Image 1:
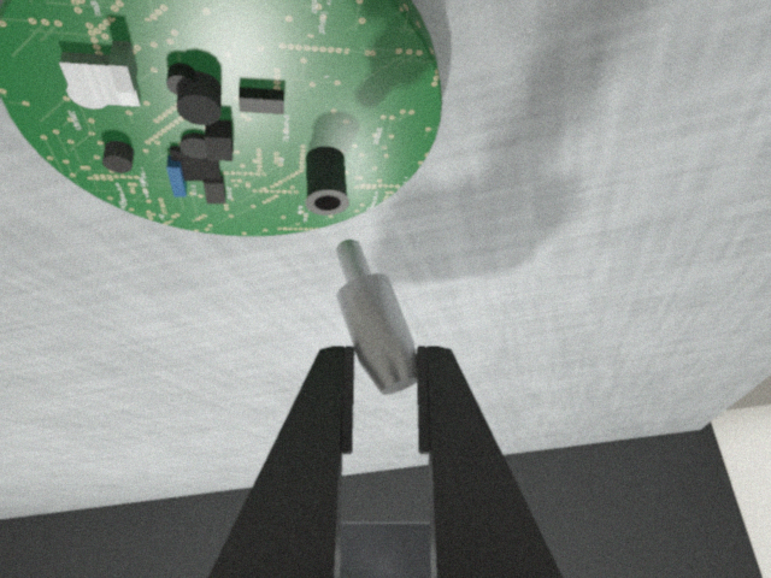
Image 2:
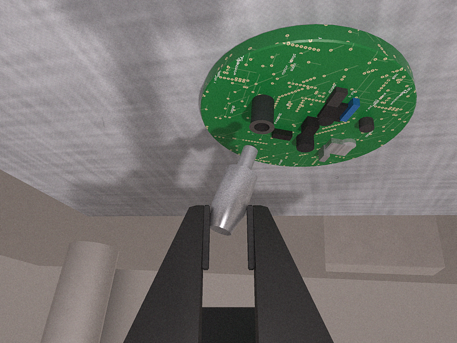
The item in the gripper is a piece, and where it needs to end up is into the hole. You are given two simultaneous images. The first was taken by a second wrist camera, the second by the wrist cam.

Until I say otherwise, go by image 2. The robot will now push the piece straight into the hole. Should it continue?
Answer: No. Tilt the piece's back end 14.6° to the right, pivoting on its tip. Shift the piece 3.4 mm to the right and 1.4 mm further from the camera. Then push it straight in.
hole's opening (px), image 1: [327, 203]
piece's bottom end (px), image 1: [346, 244]
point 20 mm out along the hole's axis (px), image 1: [331, 285]
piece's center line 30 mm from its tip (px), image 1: [394, 373]
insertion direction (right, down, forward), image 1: [-0.09, -0.90, 0.43]
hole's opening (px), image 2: [261, 127]
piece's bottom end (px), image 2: [251, 147]
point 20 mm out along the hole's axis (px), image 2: [259, 174]
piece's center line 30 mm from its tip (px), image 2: [223, 222]
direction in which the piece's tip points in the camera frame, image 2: [0.33, -0.84, 0.42]
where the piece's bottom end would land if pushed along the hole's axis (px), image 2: [252, 124]
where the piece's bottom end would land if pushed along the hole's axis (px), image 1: [343, 205]
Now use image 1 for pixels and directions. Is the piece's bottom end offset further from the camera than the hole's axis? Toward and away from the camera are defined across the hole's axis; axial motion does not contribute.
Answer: yes
